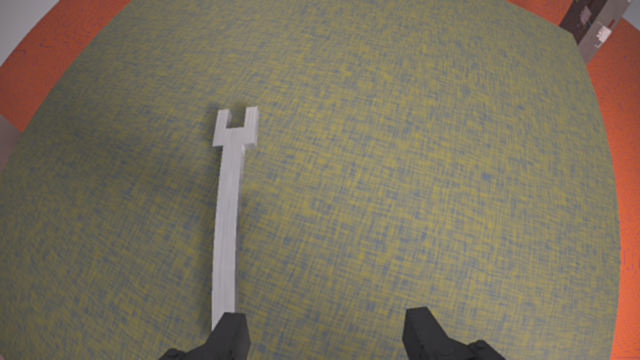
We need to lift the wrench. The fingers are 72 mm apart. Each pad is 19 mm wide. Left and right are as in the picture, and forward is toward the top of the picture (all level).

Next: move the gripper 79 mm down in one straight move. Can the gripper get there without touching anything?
No

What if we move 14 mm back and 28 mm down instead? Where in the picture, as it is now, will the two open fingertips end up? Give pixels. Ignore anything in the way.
(260, 348) and (391, 345)

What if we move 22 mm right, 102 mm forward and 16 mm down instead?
(301, 152) and (416, 149)
